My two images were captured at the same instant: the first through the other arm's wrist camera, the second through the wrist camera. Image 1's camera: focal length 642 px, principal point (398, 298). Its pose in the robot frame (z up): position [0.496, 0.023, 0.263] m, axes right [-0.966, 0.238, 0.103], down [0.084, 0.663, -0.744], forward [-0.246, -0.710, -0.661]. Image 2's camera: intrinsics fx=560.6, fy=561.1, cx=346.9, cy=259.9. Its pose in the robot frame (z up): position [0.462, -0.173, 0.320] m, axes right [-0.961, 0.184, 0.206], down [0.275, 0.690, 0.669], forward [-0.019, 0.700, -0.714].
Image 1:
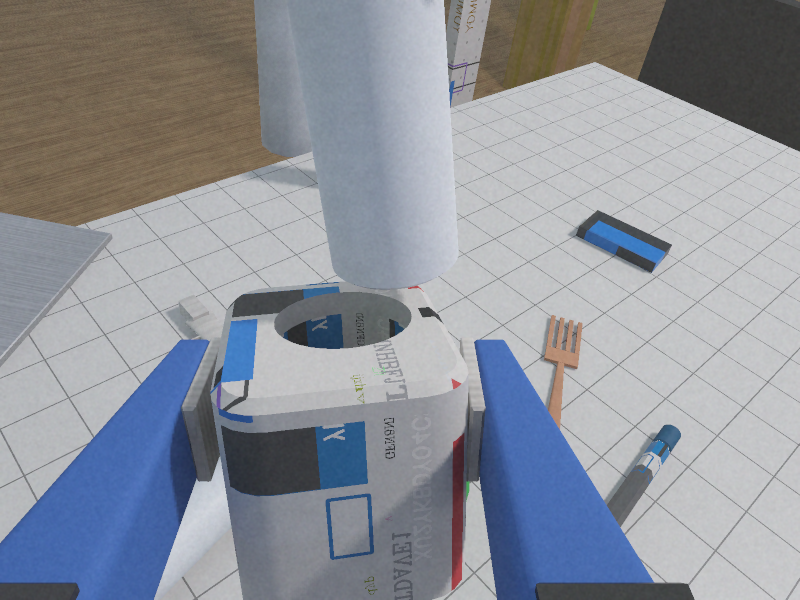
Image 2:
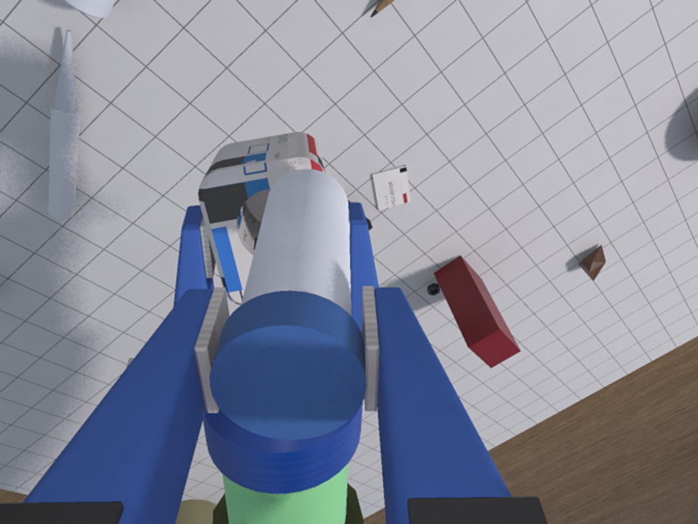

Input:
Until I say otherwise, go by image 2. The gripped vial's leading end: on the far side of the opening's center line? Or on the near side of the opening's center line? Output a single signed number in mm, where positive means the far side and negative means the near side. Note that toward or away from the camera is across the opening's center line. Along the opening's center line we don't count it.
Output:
-9.5
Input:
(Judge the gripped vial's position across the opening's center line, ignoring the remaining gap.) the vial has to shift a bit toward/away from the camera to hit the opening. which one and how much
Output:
away, 9.5 mm
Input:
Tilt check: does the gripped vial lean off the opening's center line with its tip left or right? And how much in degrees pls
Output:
4.1° right
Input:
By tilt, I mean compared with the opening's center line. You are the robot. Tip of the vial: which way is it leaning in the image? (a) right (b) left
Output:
a
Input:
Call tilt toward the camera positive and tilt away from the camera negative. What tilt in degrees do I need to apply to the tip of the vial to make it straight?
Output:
-8.6°
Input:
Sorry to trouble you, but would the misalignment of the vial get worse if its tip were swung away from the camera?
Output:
No
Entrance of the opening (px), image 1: (343, 317)
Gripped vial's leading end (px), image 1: (395, 260)
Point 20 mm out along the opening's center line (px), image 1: (336, 210)
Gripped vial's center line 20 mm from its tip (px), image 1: (384, 160)
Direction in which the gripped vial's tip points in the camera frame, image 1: [0.10, 0.85, 0.51]
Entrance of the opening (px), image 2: (276, 226)
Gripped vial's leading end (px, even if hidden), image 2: (307, 205)
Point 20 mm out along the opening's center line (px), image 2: (274, 250)
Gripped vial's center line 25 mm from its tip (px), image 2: (303, 248)
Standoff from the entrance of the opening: 7.5 mm
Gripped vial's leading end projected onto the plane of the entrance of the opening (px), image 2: (307, 197)
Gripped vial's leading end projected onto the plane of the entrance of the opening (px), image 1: (396, 296)
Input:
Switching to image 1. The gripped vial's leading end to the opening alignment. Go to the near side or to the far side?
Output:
Near side
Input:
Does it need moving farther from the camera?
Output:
No.
